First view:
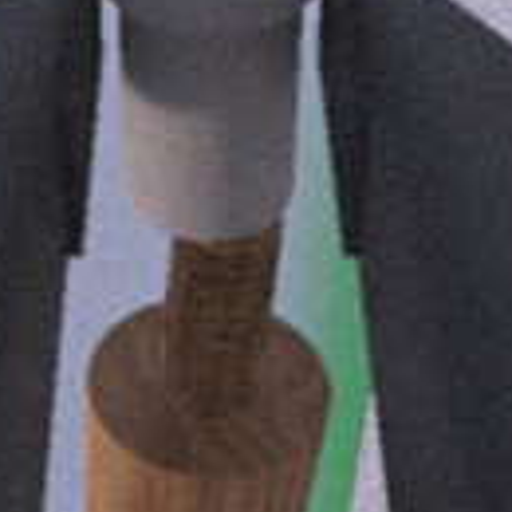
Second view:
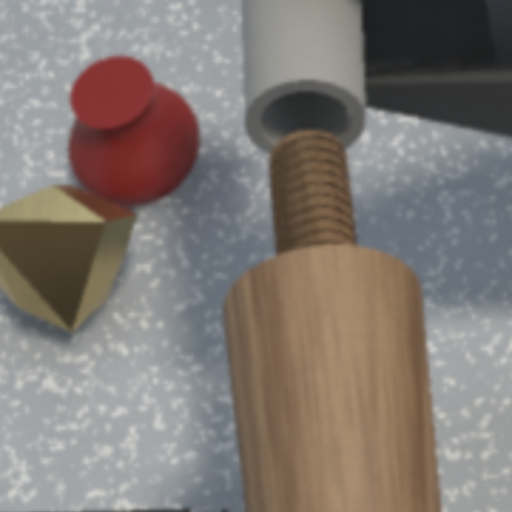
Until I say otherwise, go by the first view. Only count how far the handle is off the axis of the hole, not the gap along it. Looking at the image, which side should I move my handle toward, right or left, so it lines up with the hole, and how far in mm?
Left, 1.8 mm
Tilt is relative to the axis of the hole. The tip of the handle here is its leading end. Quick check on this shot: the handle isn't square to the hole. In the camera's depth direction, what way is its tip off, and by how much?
Away from the camera, 3.4°
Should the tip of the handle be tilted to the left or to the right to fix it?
The tip should be tilted to the left.
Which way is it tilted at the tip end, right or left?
right
